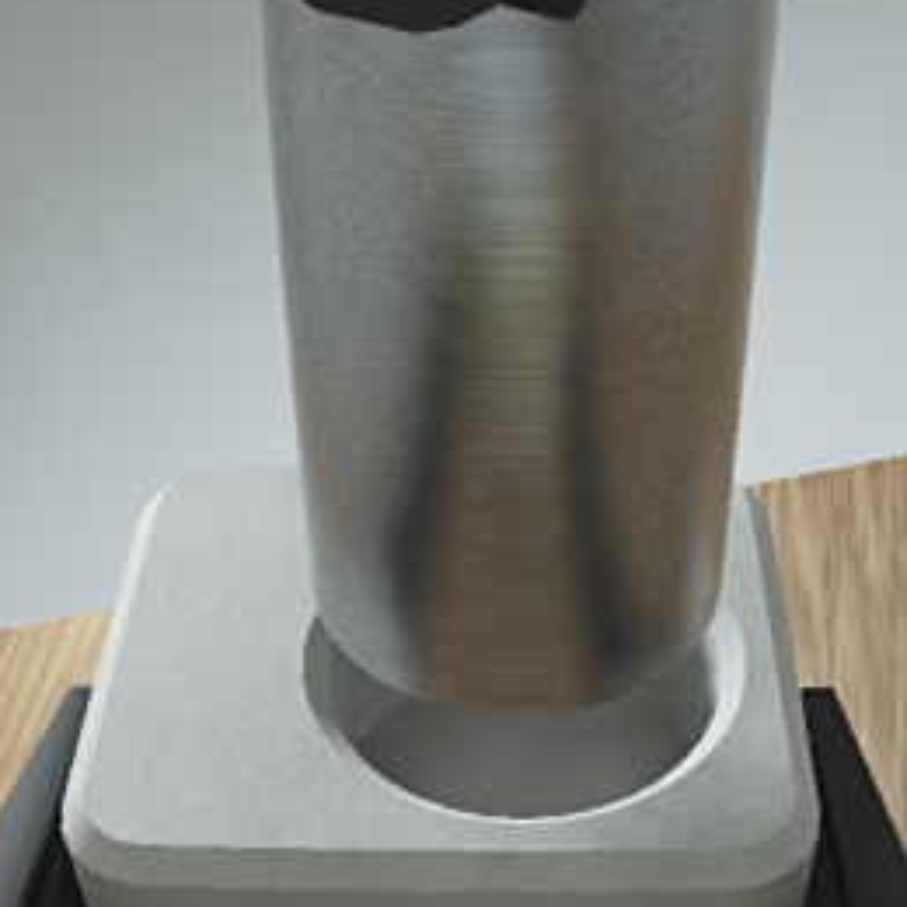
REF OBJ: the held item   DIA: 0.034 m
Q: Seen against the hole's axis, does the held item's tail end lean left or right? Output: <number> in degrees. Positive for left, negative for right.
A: 0

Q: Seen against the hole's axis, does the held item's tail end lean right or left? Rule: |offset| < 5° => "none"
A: none

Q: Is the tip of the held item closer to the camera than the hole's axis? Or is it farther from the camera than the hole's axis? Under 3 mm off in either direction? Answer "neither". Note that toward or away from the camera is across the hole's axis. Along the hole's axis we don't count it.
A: neither
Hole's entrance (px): [524, 651]
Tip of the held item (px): [516, 566]
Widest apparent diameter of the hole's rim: 397 px
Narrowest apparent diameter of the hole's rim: 277 px
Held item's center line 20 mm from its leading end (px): [517, 366]
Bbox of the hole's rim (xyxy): [325, 525, 722, 802]
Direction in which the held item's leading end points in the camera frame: [-0.01, 0.76, 0.64]
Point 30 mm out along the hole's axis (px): [523, 369]
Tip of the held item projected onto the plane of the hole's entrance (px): [517, 664]
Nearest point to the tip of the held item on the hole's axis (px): [523, 554]
